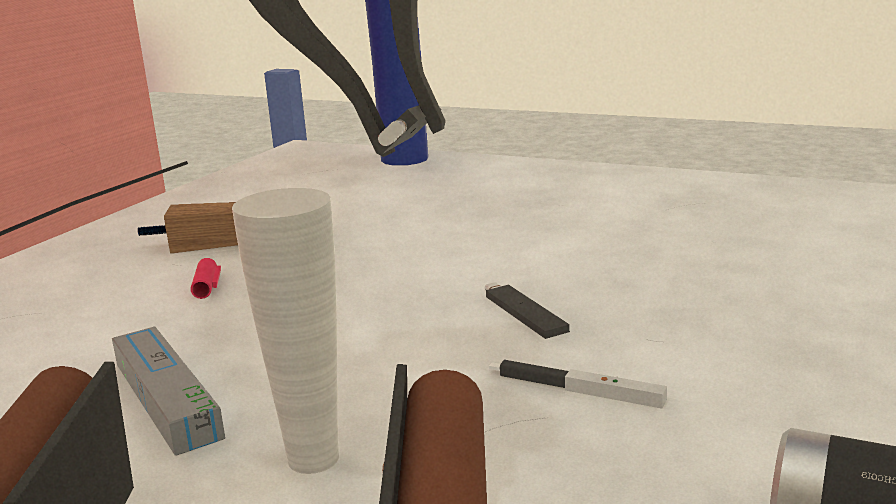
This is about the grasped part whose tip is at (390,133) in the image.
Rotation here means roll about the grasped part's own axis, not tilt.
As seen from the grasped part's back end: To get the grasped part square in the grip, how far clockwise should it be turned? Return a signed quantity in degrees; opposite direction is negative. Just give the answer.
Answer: -17.9

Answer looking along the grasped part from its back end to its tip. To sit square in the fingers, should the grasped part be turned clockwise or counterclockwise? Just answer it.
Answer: counterclockwise

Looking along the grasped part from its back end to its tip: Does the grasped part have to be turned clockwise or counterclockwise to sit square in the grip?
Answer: counterclockwise
